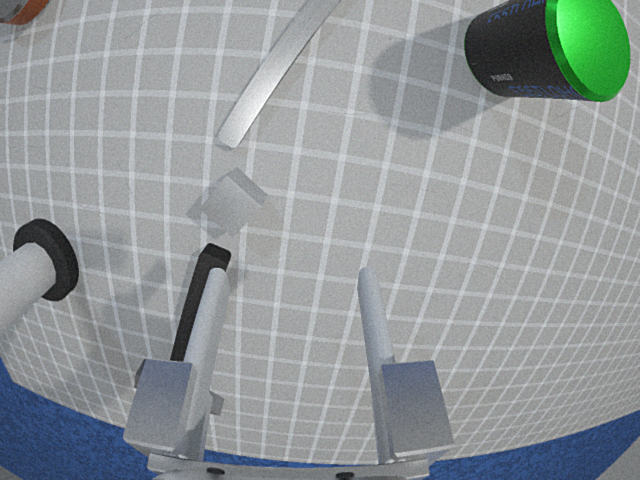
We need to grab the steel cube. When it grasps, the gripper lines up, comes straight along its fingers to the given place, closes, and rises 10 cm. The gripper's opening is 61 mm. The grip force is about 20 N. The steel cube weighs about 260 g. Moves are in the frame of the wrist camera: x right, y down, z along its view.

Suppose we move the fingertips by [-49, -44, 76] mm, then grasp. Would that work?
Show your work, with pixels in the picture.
Open fingertips: [193, 207] and [274, 204]
Their height above the table: 25 mm
Way in: clear.
The fingers overlap it by 10 mm from their tips.
Width at the pads: 45 mm
Once gripped, the pads press on it head-on.
Weight: about 260 g
Center of mass: [234, 201]
The pads can hold that.
Answer: Yes.

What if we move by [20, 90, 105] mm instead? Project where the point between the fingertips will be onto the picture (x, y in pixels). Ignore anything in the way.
[328, 371]

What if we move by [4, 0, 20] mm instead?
[303, 276]
